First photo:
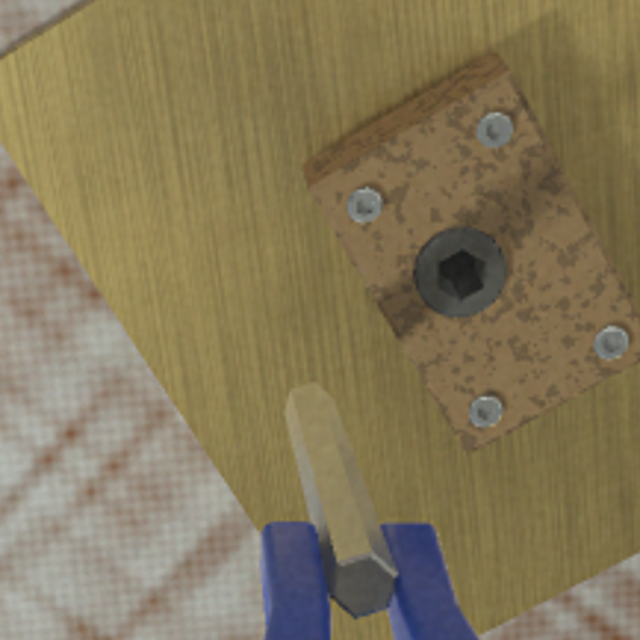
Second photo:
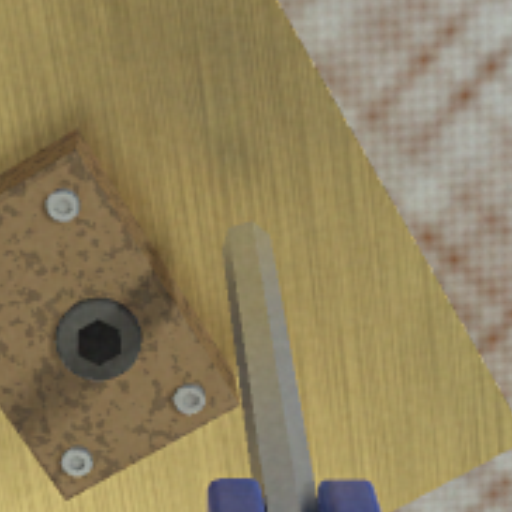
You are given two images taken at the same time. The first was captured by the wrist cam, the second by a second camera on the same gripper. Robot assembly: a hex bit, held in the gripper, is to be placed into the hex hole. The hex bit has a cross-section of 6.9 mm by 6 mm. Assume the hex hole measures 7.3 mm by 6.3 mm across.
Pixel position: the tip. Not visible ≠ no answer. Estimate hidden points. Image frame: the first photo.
x=308, y=405
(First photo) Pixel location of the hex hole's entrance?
x=461, y=275
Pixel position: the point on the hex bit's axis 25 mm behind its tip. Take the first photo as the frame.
x=322, y=451
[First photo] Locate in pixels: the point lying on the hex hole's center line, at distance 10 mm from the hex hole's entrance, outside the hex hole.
x=473, y=300
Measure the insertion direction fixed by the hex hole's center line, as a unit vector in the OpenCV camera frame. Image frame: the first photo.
[-0.02, -0.39, 0.92]
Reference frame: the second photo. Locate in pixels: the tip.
x=245, y=241
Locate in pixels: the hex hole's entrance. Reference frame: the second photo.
x=98, y=342
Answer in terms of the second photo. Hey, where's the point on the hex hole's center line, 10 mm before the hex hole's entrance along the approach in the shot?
x=97, y=370
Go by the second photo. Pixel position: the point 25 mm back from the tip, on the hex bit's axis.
x=260, y=337
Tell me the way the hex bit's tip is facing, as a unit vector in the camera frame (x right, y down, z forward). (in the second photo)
[-0.03, -0.54, 0.84]
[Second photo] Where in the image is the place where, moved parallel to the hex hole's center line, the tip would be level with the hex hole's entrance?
x=243, y=230
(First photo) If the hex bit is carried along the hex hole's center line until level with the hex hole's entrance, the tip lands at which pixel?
x=306, y=392
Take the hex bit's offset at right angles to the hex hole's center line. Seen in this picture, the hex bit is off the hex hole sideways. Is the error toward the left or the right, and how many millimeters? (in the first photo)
Toward the left, 25 mm
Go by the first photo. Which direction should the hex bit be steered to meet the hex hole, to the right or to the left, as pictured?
It should be steered to the right.
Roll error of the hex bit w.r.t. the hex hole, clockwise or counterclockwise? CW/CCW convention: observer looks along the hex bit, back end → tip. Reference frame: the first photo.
Clockwise
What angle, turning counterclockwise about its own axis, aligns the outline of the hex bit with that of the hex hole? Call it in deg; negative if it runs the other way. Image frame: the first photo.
14
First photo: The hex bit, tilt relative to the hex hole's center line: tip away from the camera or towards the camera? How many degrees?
10° away
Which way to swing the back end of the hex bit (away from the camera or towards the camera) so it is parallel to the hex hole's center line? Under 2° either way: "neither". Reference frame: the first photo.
Away
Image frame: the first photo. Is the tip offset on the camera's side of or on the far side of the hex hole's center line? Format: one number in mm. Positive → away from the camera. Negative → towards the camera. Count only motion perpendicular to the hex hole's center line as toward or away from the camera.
9
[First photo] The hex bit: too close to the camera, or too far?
Too far
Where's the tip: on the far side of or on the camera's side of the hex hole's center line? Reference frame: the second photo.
Camera's side
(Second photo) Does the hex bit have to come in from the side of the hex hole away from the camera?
No
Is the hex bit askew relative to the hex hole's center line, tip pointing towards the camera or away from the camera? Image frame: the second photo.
Towards
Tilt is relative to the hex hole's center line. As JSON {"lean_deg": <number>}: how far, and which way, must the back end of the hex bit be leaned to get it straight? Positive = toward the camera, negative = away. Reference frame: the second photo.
{"lean_deg": 10}
